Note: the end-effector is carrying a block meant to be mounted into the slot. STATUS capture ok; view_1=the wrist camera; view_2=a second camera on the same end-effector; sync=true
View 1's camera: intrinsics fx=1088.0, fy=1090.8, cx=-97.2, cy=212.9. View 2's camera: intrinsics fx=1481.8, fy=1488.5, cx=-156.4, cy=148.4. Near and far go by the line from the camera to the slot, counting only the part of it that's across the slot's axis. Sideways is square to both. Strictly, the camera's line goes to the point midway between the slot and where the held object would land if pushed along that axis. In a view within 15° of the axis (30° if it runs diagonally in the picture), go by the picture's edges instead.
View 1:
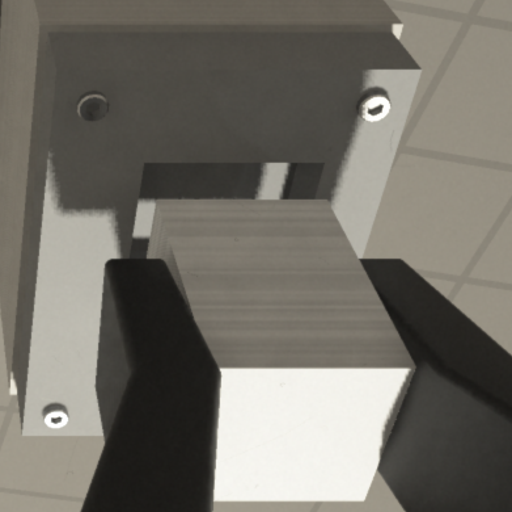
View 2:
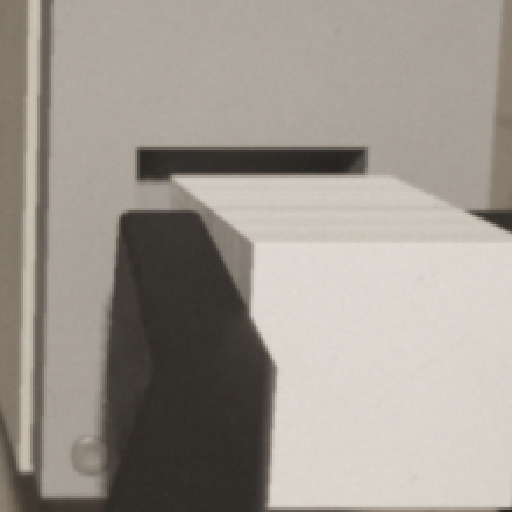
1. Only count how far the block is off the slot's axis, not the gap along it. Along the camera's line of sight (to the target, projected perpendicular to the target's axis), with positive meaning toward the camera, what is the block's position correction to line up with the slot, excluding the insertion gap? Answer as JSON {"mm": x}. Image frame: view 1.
{"mm": -1.0}
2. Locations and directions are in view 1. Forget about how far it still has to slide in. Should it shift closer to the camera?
No
